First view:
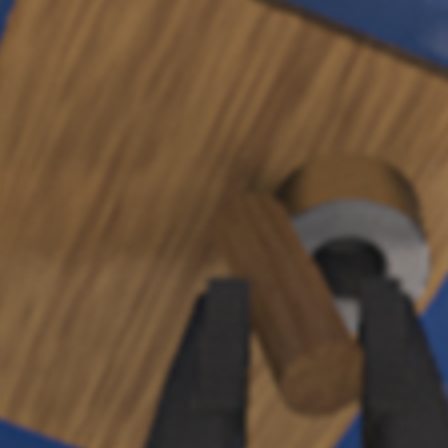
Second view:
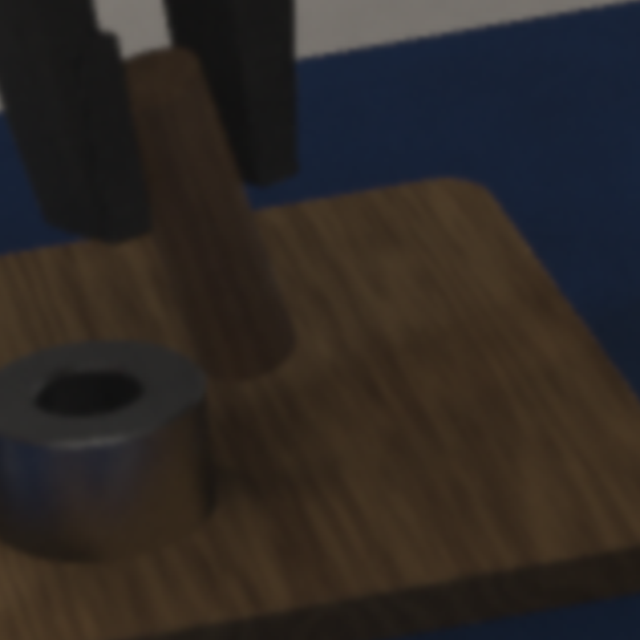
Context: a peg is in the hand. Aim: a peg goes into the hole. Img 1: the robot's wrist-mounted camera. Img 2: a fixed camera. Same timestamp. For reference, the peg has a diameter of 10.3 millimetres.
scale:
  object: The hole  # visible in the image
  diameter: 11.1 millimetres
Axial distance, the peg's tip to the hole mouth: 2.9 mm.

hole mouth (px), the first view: (347, 271)
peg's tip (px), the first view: (251, 226)
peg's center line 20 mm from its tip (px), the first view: (289, 308)
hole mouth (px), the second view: (88, 389)
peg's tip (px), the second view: (247, 349)
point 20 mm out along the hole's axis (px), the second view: (67, 212)
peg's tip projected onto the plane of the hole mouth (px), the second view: (250, 375)
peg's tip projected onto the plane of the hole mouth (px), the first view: (252, 215)
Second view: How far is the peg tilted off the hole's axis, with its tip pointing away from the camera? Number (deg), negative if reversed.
11
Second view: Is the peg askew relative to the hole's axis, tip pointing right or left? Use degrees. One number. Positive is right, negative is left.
12
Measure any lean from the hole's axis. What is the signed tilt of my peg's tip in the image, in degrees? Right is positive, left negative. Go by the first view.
-16°
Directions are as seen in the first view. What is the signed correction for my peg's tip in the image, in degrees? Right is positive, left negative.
16°
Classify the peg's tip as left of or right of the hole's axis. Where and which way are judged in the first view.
left
